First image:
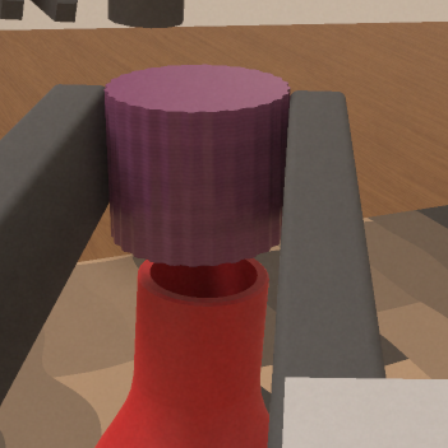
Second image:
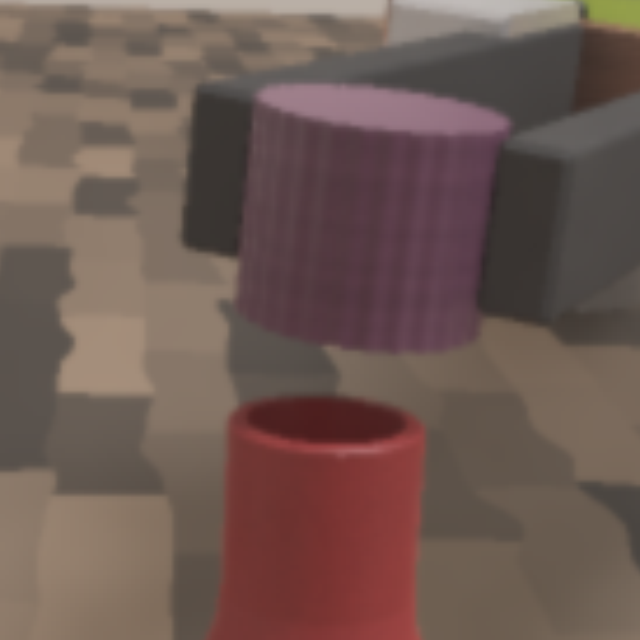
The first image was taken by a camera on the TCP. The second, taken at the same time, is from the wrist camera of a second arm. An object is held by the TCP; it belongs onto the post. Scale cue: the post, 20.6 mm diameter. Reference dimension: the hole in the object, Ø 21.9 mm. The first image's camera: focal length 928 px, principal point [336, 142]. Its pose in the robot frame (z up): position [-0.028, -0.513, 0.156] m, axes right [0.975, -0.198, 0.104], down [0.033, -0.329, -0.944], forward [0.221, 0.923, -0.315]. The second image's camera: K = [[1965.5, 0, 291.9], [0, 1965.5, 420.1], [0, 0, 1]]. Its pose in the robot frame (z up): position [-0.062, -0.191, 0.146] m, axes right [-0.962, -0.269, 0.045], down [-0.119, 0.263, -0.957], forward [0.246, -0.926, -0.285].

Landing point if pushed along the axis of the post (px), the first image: [196, 288]
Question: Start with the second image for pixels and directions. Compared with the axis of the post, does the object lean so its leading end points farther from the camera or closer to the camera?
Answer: Farther
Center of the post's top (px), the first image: [204, 272]
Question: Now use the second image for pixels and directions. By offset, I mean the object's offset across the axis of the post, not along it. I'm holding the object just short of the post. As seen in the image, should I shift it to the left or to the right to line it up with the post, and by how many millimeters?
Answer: To the left, 3 mm
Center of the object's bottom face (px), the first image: [200, 228]
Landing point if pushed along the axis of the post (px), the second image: [352, 408]
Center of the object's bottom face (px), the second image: [357, 316]
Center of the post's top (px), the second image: [326, 420]
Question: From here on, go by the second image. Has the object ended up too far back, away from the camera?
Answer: Yes
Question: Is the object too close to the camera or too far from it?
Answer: Too far
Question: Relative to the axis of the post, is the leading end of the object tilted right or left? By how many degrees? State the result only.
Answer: Left, 4°
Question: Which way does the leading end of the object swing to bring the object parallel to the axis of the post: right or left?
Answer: Right
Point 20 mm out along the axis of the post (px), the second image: [336, 230]
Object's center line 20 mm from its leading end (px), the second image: [380, 127]
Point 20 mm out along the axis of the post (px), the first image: [211, 153]
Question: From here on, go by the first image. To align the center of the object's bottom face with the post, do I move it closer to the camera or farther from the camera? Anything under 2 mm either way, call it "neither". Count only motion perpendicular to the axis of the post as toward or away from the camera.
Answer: Farther
